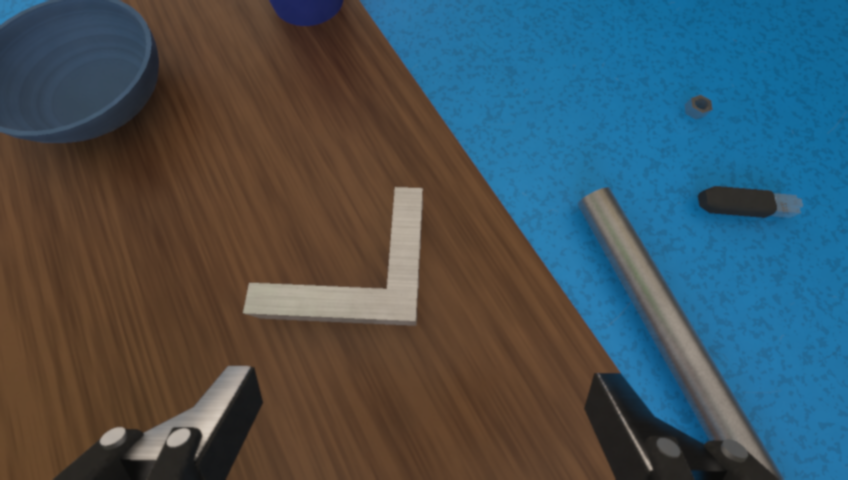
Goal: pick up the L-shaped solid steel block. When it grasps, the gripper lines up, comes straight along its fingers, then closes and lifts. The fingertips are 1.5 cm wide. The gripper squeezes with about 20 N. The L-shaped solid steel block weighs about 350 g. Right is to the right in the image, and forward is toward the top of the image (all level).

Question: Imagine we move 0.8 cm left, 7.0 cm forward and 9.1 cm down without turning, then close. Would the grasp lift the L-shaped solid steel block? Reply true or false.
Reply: false
